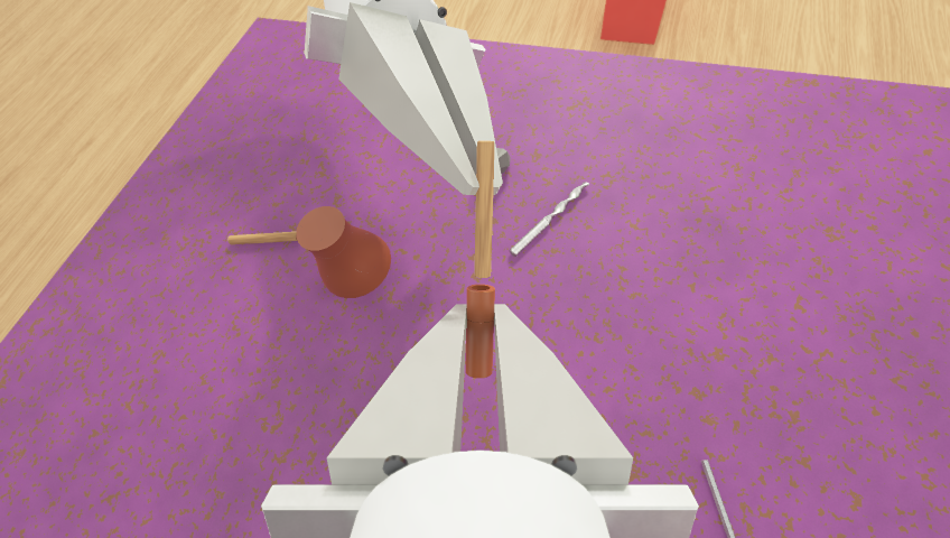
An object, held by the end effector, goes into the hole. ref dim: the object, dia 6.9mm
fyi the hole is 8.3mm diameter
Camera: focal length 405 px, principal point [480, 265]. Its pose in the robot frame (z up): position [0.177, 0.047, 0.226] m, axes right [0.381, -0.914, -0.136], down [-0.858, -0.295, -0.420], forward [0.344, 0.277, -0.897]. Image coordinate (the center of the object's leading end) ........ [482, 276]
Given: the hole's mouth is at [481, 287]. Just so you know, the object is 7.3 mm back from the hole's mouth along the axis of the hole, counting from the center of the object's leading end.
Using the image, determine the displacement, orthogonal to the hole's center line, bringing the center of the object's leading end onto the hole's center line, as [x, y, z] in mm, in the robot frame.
[4.1, 3.1, -6.3]

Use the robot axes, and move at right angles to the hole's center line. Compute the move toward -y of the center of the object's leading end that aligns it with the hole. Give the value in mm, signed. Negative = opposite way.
-3.1

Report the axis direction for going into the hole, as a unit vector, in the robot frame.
[-0.77, -0.20, -0.60]

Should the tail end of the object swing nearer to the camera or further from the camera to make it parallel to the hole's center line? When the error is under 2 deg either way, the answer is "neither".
neither

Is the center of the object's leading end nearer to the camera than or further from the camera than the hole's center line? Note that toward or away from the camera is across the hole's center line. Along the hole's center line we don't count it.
Nearer

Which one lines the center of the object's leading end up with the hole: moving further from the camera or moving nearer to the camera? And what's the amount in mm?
Further, 8.1 mm

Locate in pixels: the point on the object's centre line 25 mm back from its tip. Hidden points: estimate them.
[484, 216]

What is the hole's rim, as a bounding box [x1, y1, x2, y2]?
[471, 285, 490, 290]

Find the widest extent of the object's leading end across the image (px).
17 px

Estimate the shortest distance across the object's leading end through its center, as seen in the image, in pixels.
4 px

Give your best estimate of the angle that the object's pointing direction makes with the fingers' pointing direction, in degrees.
50 deg

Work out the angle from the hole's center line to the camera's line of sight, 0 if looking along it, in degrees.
74 deg

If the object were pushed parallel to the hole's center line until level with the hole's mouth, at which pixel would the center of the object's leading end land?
[482, 293]
